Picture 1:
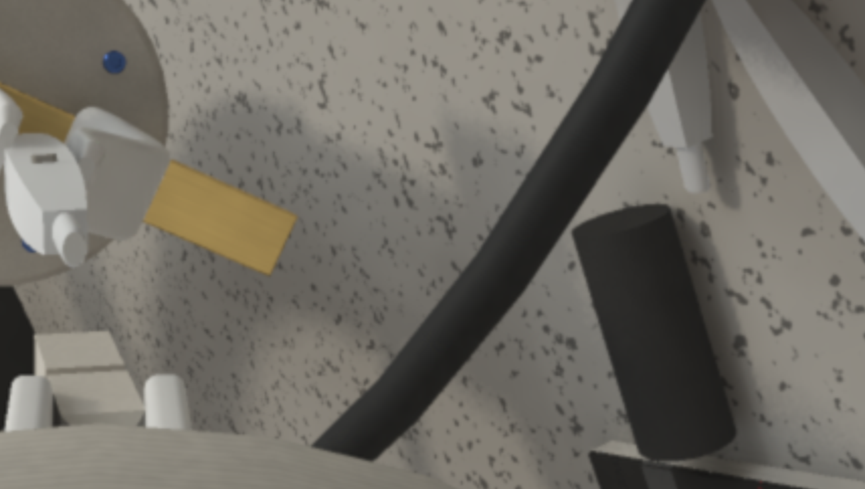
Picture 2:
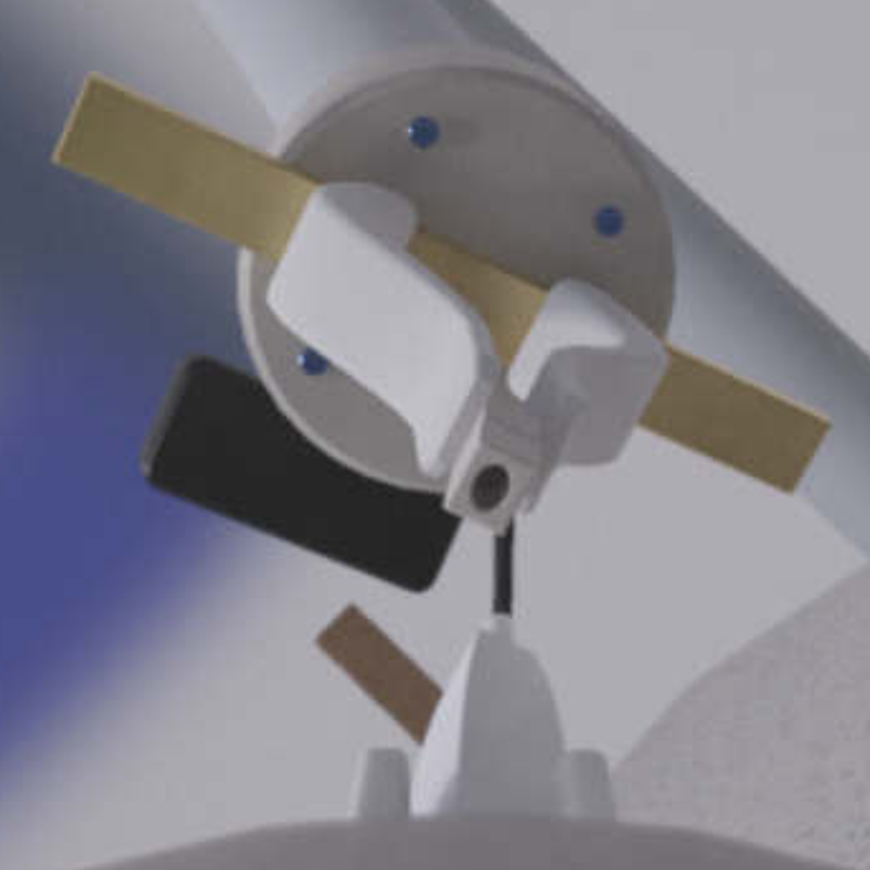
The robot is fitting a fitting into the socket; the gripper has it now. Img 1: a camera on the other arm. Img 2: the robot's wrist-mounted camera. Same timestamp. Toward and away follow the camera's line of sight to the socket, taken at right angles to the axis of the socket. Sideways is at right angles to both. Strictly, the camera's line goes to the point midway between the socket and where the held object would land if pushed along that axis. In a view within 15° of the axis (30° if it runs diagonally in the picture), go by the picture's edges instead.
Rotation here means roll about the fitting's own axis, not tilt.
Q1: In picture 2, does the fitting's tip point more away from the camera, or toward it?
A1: away

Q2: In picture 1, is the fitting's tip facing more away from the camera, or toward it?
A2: toward

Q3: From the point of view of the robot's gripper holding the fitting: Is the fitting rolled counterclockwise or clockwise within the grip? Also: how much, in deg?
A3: clockwise, 27°

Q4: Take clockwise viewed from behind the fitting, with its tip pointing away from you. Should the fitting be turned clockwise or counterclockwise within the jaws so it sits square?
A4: counterclockwise

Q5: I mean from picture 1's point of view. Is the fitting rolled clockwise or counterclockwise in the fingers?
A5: counterclockwise

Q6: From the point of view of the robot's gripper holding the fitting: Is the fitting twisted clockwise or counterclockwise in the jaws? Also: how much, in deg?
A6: clockwise, 27°
